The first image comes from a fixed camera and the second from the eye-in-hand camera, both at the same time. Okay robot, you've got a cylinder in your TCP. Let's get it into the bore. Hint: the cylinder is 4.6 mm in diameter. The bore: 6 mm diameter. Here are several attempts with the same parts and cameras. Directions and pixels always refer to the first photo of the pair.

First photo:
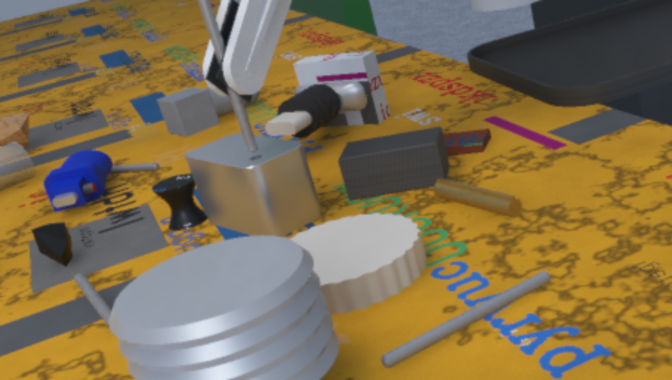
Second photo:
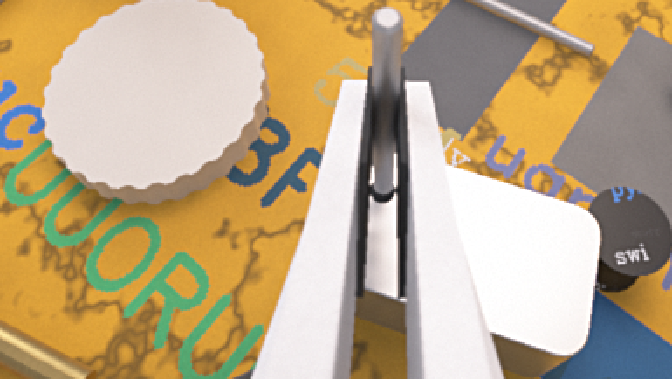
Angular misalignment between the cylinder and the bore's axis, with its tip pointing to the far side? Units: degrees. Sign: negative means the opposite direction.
0.0
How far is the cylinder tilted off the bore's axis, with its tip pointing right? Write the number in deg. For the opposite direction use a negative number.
0.0
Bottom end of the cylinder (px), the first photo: x=253, y=151
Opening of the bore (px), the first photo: x=255, y=157
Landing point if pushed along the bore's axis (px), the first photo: x=255, y=157
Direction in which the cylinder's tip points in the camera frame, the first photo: [0.18, 0.88, 0.44]

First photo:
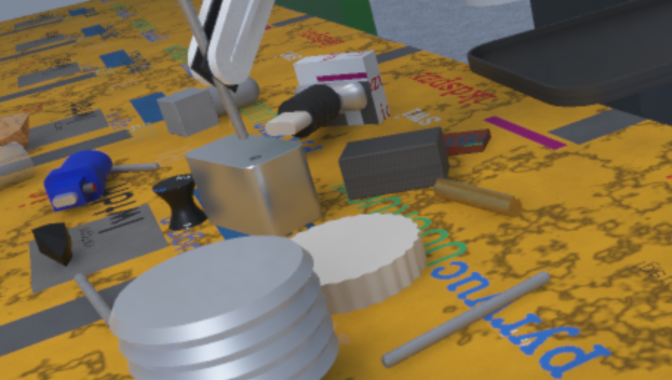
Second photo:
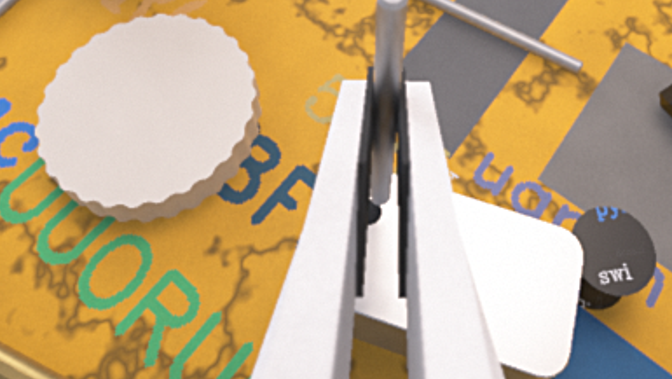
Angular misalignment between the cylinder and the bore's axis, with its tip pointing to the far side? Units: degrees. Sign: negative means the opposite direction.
3.4
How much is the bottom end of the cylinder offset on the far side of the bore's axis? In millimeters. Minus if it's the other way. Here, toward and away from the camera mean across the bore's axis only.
2
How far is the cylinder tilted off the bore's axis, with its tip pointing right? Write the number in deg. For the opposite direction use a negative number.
4.8
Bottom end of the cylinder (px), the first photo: x=244, y=138
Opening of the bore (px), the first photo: x=255, y=157
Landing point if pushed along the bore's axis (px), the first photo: x=250, y=158
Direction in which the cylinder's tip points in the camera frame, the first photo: [0.24, 0.83, 0.51]

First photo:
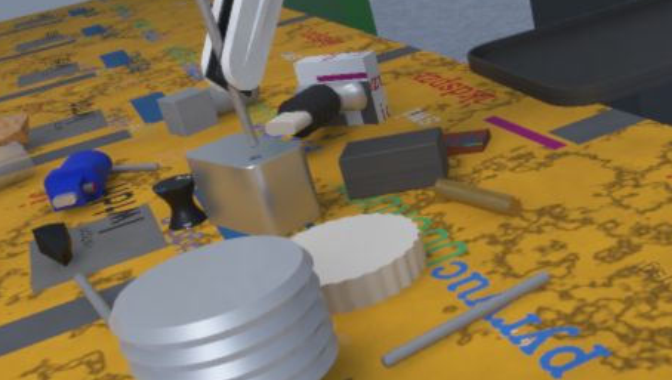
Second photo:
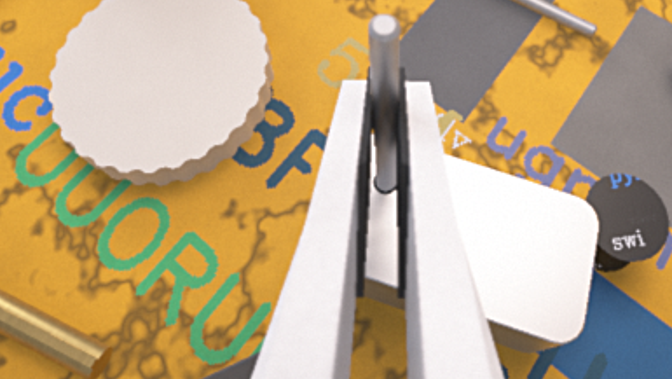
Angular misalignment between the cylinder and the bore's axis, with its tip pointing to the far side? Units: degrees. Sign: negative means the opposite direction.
2.8
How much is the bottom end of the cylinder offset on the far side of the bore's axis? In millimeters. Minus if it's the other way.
1
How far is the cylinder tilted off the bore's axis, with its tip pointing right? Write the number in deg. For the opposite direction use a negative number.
1.5
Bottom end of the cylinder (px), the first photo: x=254, y=146
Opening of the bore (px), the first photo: x=255, y=157
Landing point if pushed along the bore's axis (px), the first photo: x=257, y=156
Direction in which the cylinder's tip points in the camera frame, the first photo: [0.19, 0.85, 0.49]
